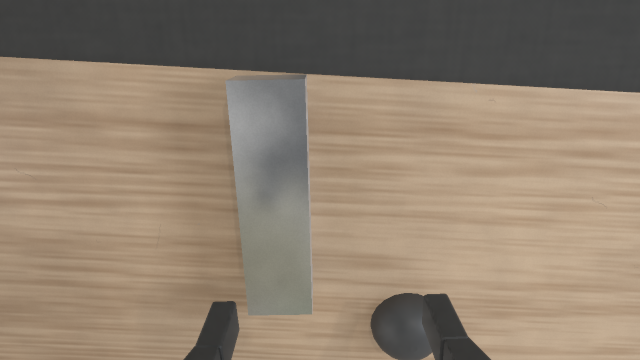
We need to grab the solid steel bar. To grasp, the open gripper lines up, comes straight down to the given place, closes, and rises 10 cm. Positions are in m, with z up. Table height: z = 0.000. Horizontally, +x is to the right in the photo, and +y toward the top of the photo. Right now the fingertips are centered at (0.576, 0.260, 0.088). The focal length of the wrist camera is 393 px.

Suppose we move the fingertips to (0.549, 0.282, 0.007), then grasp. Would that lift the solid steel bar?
Yes

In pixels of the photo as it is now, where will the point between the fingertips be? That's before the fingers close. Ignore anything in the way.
(278, 186)

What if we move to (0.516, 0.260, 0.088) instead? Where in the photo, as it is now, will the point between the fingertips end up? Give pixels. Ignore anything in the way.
(176, 312)

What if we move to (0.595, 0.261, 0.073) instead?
(374, 288)

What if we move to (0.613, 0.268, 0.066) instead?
(413, 264)

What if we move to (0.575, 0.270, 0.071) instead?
(327, 267)
